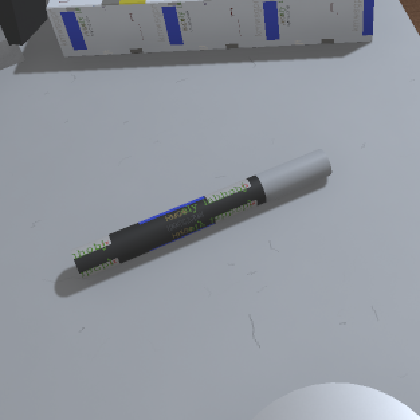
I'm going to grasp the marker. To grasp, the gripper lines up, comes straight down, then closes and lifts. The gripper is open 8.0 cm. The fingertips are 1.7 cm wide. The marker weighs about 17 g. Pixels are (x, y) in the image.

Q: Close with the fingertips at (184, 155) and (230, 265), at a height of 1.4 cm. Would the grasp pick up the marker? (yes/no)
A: no
